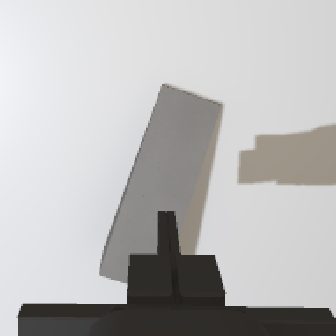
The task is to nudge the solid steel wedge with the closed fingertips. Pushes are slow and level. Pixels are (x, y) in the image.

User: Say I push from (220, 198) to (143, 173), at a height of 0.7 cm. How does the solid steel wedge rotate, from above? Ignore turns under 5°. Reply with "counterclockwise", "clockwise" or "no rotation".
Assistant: counterclockwise
